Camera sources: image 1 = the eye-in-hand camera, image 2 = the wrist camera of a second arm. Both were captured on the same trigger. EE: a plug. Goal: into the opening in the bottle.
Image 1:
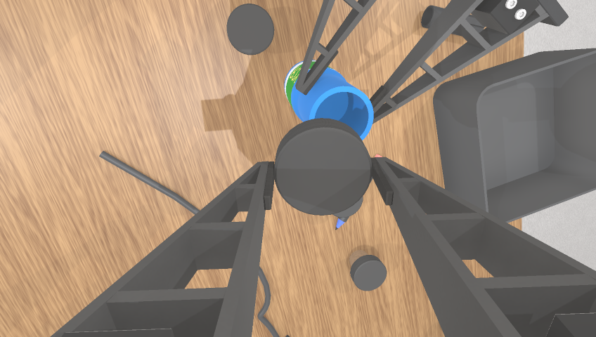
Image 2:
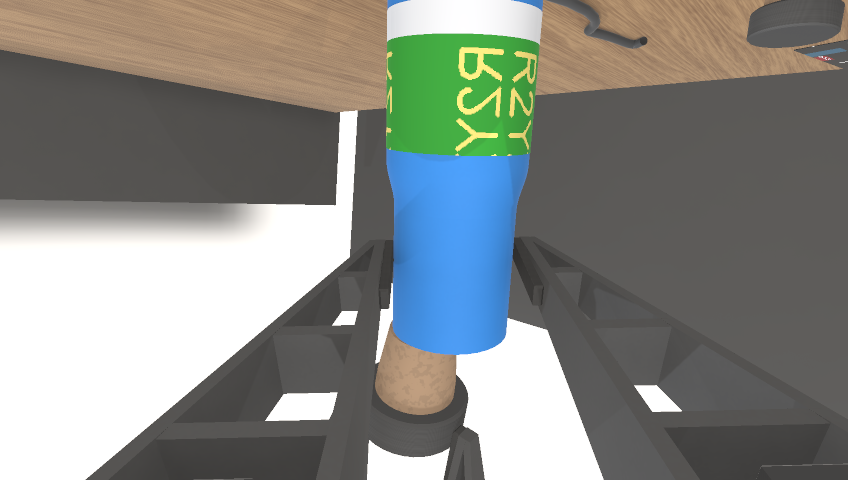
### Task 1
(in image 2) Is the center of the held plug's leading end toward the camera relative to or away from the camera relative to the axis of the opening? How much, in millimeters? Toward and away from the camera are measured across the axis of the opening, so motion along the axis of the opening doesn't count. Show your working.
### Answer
Image 2: leading end at (423, 329), opening at (449, 326)
Image 1: leading end at (317, 141), opening at (341, 119)
Let g be the gap along the axis, d the offset away from image 2's camera, and s the offset to the right in image 2
s ≈ -7.9 mm
In image 2 it looks 1.5 mm out along the axis: 0.9 g - 0.43 d - 0.01 s = 1.5
In image 1 it looks -15.4 mm across the axis (right is positive): -0.97 d + 0.24 s = -15.4
Solving: g = 8.2 mm, d = 13.9 mm
Answer: 13.9 mm away
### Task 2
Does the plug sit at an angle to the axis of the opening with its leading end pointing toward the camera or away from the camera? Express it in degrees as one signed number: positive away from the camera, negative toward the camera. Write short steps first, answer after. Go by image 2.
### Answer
Leading end at (423, 329)
30 mm back along its center line: (412, 403)
If it were straight, that would be at (421, 409)
The difference has a component of 4.4 px away from the camera
At about 1.76 px/mm, that's 4.4 / 1.76 = 2.5 mm
Its rear end leans asin(2.5 / 30) = 5° that way, so its leading end points toward the camera
Answer: -5
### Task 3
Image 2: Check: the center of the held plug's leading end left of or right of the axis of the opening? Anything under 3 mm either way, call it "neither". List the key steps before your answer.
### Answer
Leading end at (423, 329), opening at (449, 326)
Gap along the axis ≈ 8.3 mm
Pushed straight in, it lands at (424, 306)
Its miss has a component of 25.6 px left
Scale that way ≈ 3.25 px/mm
Offset = 25.6 / 3.25 = 7.9 mm
Answer: left
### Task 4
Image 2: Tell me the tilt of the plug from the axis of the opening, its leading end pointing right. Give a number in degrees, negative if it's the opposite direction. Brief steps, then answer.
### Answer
Leading end at (423, 329)
30 mm back along its center line: (412, 403)
If it were straight, that would be at (421, 409)
The difference has a component of 9.6 px left
At about 2.88 px/mm, that's 9.6 / 2.88 = 3.3 mm
Its rear end leans asin(3.3 / 30) = 6° that way, so its leading end points right
Answer: 6
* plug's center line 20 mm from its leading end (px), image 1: (320, 158)
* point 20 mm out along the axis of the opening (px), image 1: (353, 132)
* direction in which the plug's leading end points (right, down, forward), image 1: [-0.01, -0.43, 0.90]
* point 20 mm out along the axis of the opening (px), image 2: (446, 386)
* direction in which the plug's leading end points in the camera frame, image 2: [0.14, -0.93, -0.35]
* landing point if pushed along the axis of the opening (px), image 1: (313, 135)
